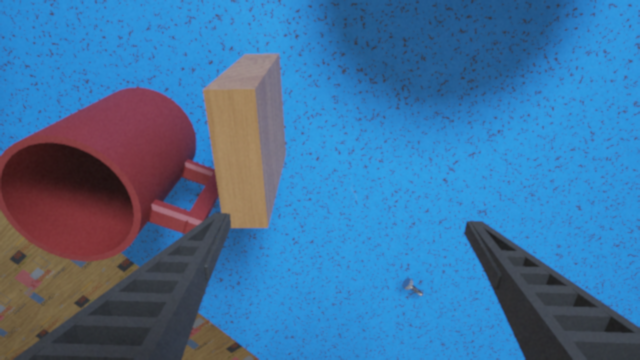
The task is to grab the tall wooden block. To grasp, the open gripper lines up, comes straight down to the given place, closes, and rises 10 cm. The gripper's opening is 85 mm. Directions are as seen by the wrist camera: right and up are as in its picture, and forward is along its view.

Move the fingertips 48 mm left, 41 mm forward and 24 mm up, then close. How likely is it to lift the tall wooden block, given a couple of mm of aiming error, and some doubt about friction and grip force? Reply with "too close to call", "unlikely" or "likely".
too close to call
